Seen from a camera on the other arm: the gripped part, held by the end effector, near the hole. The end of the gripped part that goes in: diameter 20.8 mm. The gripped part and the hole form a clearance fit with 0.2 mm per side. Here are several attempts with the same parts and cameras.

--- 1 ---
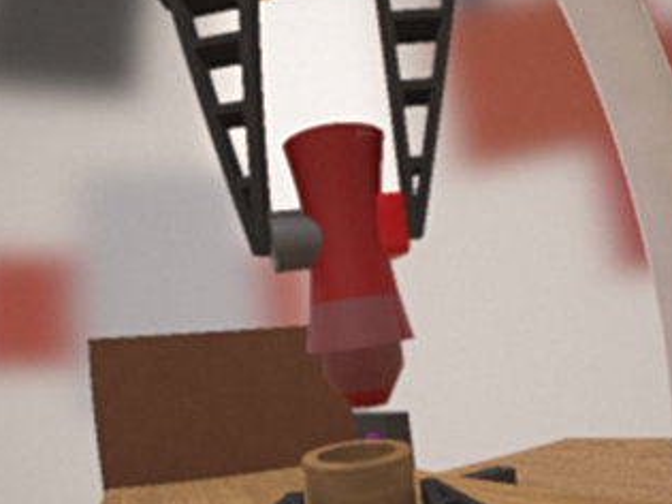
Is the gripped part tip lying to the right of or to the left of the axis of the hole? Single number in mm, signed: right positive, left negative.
+4.8
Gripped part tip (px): (369, 405)
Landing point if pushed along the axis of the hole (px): (374, 450)
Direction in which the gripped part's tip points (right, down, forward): [0.14, 0.99, -0.04]
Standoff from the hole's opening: 11.8 mm

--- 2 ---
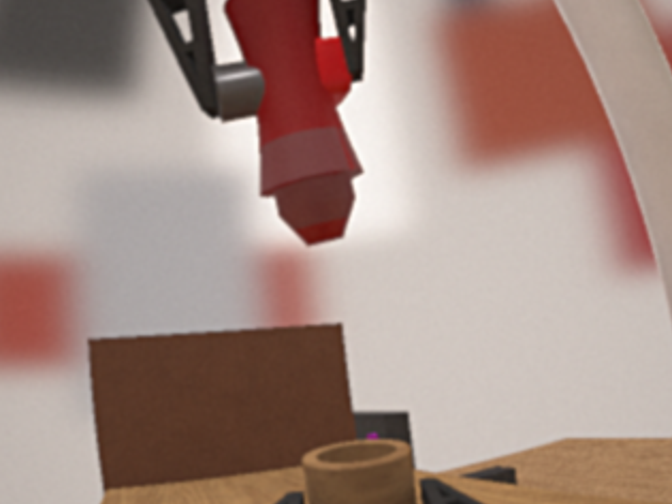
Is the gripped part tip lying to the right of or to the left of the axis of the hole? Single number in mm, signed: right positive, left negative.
-1.9
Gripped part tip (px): (325, 242)
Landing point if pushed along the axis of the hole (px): (348, 453)
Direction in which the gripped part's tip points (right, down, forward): [0.22, 0.97, 0.11]
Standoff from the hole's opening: 54.7 mm

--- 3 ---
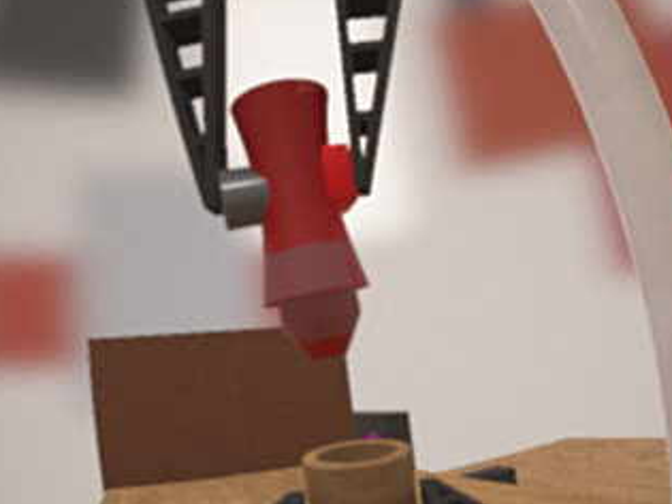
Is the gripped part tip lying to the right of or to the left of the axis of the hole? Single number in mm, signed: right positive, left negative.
-4.0
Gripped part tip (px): (329, 356)
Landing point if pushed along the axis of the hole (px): (341, 454)
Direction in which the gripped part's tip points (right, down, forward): [0.21, 0.98, -0.04]
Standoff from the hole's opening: 25.5 mm

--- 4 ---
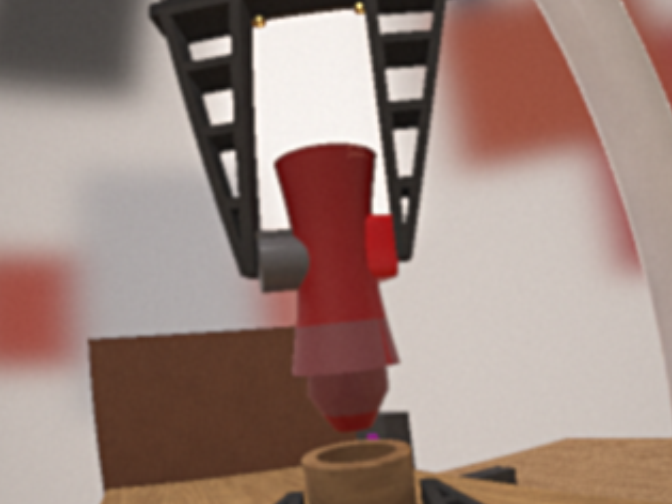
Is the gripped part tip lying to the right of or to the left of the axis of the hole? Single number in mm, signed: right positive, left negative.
0.0
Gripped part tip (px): (353, 428)
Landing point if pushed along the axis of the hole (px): (356, 452)
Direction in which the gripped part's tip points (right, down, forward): [0.11, 0.99, -0.04]
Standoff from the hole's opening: 6.5 mm

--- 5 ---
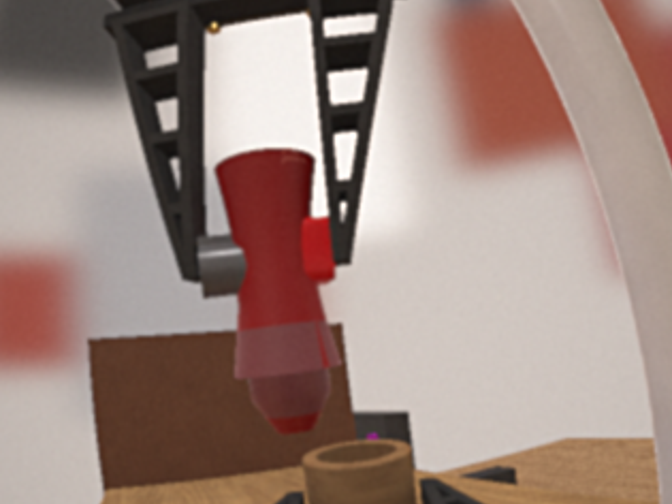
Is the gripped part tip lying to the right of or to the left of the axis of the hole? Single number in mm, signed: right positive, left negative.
-14.7
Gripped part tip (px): (296, 430)
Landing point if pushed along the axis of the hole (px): (300, 457)
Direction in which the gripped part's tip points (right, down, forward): [0.13, 0.99, -0.05]
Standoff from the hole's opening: 7.4 mm

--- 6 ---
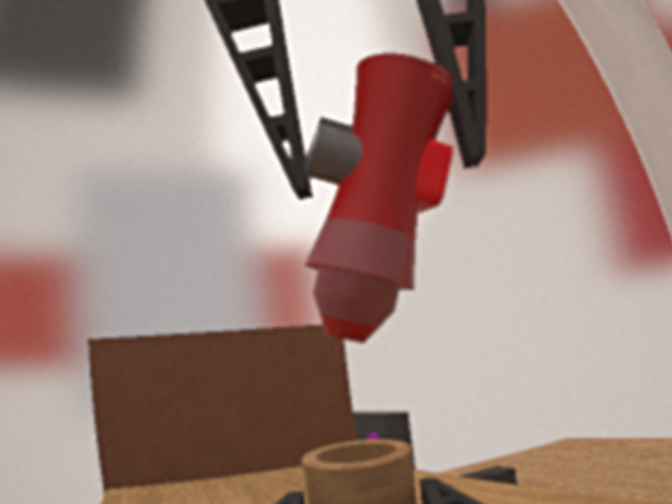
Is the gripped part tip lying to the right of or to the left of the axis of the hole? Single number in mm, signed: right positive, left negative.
+0.5
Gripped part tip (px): (345, 339)
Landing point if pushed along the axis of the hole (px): (358, 457)
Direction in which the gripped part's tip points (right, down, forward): [-0.22, 0.97, -0.05]
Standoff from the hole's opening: 29.5 mm

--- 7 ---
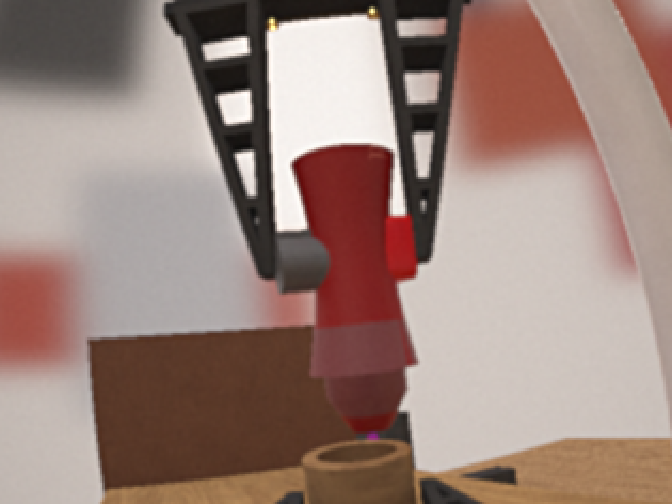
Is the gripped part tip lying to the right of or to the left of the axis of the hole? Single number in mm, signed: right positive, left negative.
+4.6
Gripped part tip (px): (371, 429)
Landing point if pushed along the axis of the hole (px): (374, 450)
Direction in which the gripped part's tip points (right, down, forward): [0.11, 0.99, -0.04]
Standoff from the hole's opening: 5.8 mm

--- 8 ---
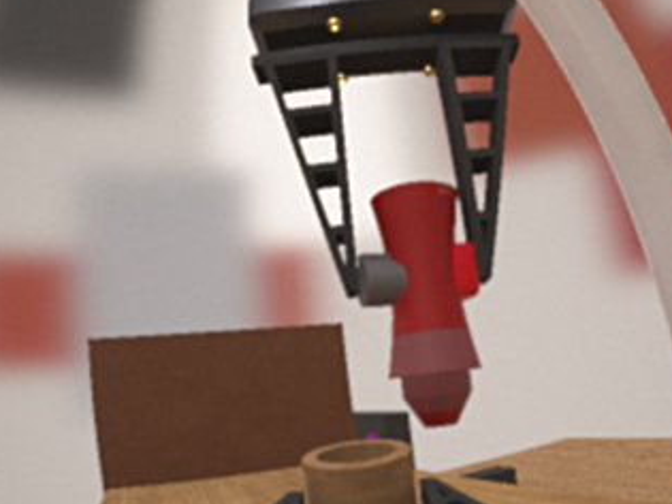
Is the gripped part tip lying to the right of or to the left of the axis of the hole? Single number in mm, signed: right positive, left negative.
+23.9
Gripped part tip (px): (441, 425)
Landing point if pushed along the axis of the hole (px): (441, 428)
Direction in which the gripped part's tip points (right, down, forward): [0.10, 0.98, -0.16]
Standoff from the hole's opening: 0.8 mm
